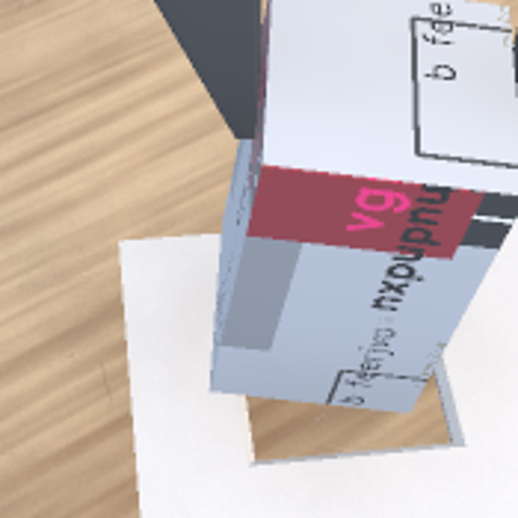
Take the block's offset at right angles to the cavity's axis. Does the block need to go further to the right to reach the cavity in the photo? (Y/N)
Y
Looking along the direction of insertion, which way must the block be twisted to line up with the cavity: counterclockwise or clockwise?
counterclockwise
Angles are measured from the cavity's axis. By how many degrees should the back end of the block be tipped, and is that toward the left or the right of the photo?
6°, toward the left.
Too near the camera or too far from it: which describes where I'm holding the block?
Too far from it.
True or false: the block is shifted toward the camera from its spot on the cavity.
False
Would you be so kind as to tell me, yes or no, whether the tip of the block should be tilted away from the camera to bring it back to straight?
No
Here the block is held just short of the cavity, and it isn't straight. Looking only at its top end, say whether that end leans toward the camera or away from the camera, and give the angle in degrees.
Toward the camera, 3°
